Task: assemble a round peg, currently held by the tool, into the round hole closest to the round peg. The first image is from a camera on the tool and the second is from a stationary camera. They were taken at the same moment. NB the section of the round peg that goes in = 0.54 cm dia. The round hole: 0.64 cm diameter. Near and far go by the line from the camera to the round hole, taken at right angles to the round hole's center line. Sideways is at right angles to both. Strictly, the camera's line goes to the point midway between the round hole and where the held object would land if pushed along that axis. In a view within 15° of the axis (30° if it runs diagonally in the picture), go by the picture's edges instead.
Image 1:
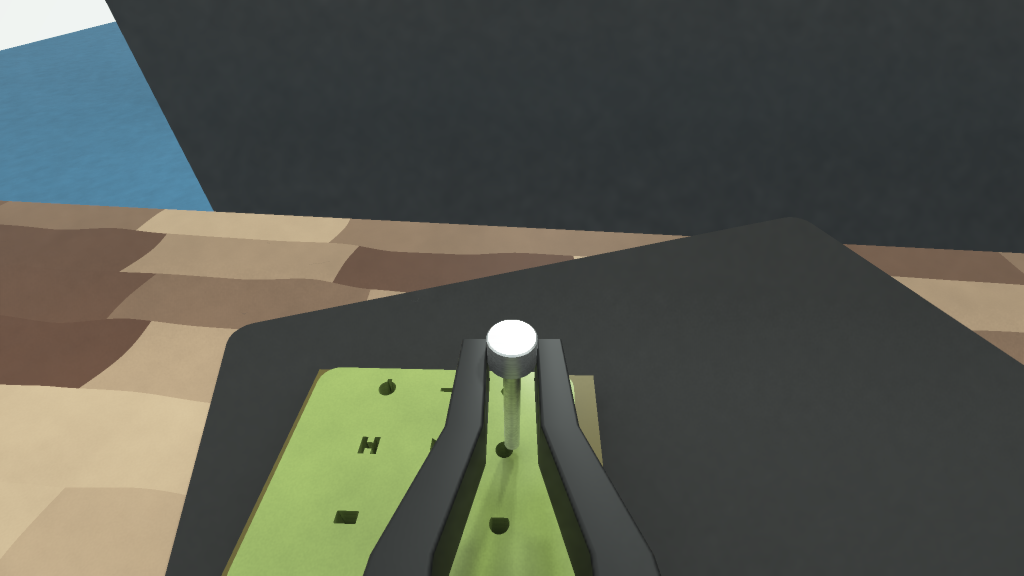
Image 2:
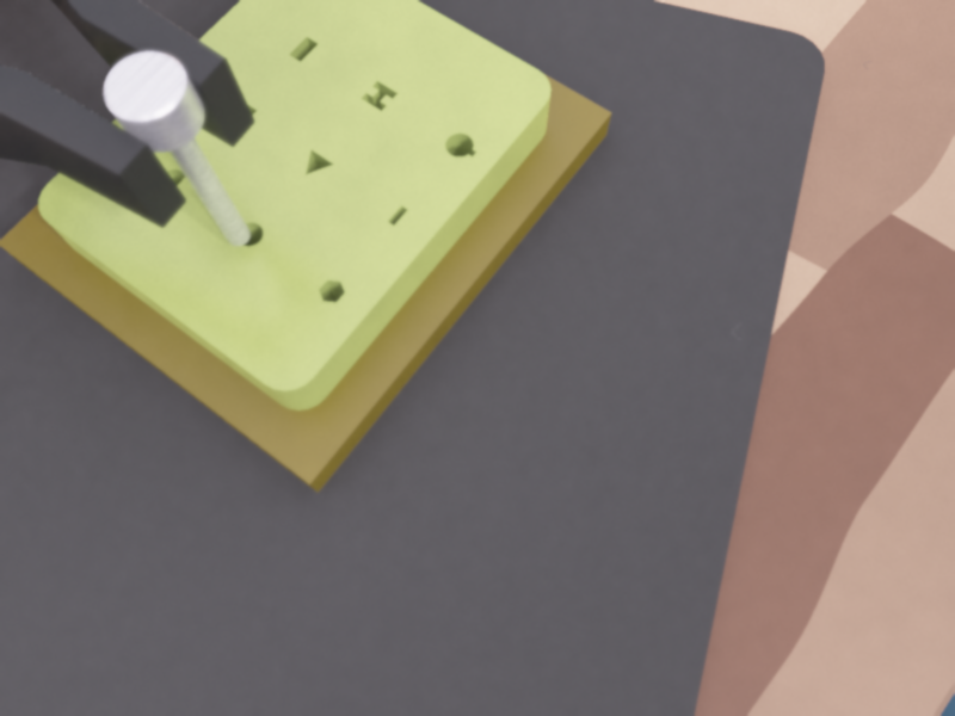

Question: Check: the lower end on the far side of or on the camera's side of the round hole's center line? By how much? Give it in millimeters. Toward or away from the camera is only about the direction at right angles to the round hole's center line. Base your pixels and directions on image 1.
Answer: Far side, 0.1 mm
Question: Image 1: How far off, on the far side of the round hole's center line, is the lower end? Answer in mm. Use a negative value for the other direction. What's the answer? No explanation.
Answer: +0.1
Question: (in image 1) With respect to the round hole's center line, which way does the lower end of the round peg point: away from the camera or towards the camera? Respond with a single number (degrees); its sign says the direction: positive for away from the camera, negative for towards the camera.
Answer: 0
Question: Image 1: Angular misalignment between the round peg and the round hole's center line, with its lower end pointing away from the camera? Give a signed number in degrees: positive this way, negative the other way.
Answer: 0
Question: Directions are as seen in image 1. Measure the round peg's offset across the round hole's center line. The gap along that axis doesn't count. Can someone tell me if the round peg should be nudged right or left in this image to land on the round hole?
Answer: It should be nudged left.
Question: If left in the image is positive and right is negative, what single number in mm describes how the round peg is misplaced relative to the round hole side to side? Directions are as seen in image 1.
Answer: -2.9 mm
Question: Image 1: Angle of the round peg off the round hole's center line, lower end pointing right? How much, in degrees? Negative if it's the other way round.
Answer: -1
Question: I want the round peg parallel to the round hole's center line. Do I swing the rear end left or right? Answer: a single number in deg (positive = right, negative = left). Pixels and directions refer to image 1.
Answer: -1
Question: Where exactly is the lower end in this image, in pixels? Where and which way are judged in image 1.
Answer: x=512, y=442
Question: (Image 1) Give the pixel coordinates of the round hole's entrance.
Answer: x=504, y=449
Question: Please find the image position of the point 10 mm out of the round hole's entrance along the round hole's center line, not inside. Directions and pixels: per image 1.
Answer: x=503, y=434
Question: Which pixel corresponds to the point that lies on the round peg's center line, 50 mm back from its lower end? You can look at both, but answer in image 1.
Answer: x=512, y=347
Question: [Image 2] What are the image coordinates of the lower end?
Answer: x=238, y=235
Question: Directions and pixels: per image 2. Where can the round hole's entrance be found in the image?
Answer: x=250, y=234
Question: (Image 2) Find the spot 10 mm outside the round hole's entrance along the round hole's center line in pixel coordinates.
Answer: x=238, y=212
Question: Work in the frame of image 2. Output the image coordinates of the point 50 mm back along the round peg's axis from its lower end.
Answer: x=153, y=99
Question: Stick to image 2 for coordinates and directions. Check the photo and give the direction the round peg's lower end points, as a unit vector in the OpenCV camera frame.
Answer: [0.03, 0.33, 0.94]
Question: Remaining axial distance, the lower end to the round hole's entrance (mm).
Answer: 4.0 mm
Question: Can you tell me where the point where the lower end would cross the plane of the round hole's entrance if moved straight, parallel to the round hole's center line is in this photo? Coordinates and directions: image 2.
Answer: x=243, y=243
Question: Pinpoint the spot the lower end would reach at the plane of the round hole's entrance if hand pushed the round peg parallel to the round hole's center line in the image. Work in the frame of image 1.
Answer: x=512, y=448
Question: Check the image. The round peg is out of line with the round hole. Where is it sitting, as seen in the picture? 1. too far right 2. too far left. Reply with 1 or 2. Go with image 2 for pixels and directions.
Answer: 2
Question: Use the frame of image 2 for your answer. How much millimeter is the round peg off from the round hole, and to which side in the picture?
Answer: 2.5 mm to the left
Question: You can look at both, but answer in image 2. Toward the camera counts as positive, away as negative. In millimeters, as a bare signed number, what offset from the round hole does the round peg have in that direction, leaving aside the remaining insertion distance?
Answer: 1.5
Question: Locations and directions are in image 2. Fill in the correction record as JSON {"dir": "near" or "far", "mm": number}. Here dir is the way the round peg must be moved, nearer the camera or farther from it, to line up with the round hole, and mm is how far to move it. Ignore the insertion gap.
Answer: {"dir": "far", "mm": 1.5}
